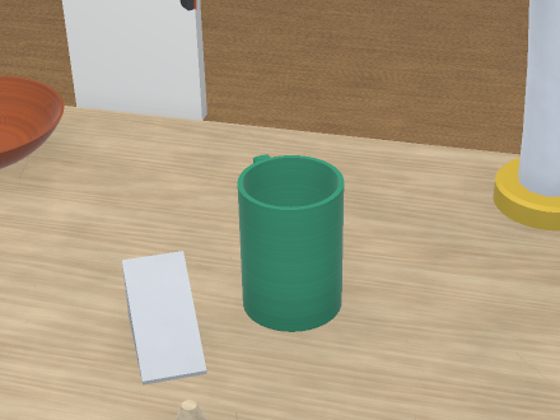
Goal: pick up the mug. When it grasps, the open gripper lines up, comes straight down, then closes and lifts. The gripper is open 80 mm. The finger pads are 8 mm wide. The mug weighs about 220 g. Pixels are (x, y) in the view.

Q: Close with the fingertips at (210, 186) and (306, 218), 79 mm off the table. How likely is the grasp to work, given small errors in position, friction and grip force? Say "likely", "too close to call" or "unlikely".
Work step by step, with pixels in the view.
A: Way in: clear.
The fingers overlap it by 21 mm from their tips.
Width at the pads: 5 mm
Once gripped, the pads press on it head-on.
Weight: about 220 g
Center of mass: (288, 245), 30 mm horizontally from the middle of where it's gripped
The pads can hold that.
Answer: likely
